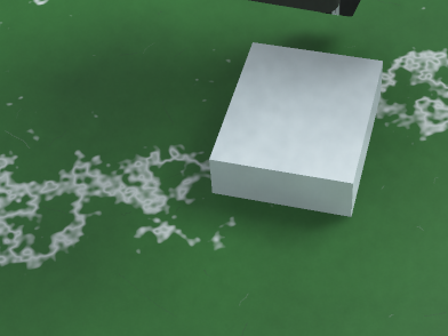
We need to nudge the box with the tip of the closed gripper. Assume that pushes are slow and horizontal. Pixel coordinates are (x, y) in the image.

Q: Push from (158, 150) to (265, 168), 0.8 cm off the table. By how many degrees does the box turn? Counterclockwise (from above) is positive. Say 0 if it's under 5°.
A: 28
